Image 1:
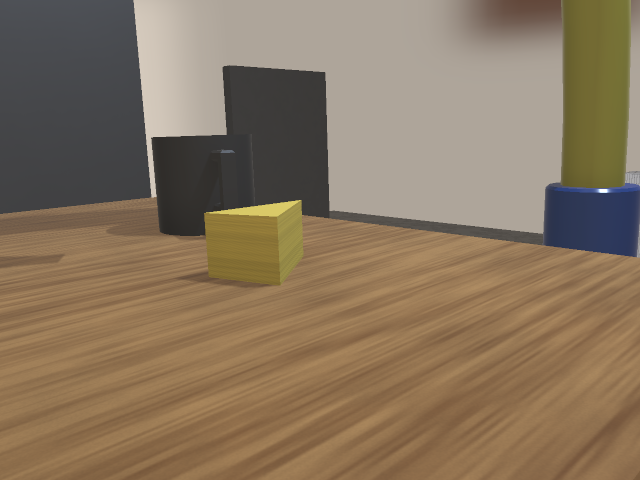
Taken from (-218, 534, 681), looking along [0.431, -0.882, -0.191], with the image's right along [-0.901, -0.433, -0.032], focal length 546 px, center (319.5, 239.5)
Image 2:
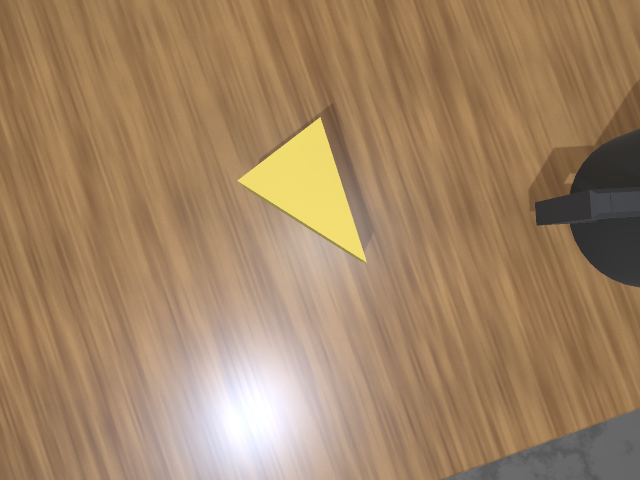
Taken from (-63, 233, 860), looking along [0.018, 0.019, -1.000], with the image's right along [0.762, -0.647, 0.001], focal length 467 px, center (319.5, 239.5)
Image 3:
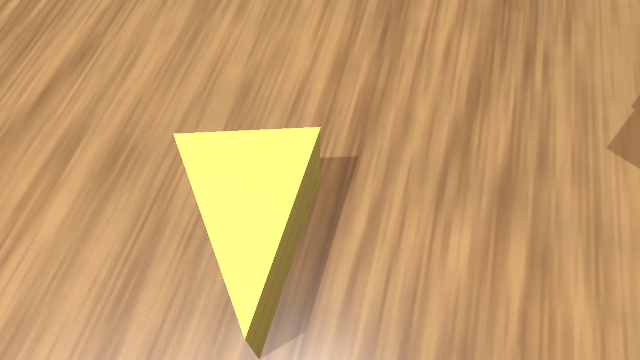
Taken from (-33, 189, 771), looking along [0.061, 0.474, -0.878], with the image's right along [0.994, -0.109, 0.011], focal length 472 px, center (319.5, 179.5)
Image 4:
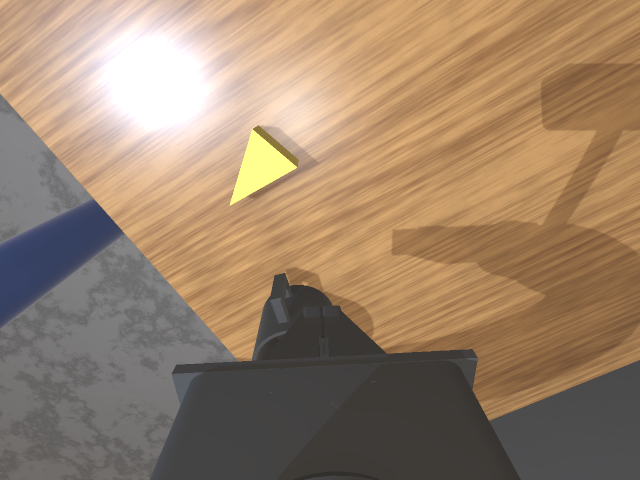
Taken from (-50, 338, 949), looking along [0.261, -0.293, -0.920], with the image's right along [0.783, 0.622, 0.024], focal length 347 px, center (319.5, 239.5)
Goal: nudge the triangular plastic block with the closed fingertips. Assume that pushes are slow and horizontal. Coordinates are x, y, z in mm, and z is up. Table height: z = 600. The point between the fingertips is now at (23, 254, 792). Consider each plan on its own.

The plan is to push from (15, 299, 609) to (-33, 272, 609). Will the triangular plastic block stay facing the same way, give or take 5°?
No.

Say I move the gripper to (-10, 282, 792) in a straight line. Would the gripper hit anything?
No.

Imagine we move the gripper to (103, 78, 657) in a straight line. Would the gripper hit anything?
Yes

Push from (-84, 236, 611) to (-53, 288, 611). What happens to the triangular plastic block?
It slides, and turns clockwise by about 40° (seen from above).

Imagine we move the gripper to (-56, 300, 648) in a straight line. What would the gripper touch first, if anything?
Nothing

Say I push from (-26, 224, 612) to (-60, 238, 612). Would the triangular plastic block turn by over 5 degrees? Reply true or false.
true
